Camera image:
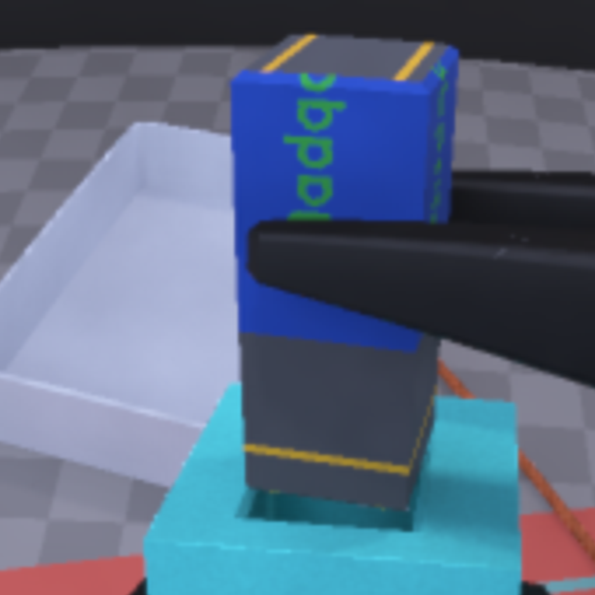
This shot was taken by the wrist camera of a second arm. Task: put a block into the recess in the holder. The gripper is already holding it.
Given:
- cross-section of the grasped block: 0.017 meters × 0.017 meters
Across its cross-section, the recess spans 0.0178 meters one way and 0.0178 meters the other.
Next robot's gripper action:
Swing the block's tail end 8° away from the camera, pivoting on its tip. Turn it 6° counterclockwise, as seen from its tail end. Move the block 0.6 mm left and 1.6 mm away from the camera. Then slide it straight in.
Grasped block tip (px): (344, 459)
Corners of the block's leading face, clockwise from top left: (295, 414), (425, 432), (399, 511), (256, 489)
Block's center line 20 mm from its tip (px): (346, 293)
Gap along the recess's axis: 3.6 mm
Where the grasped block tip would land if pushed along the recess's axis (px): (343, 488)
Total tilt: 8°
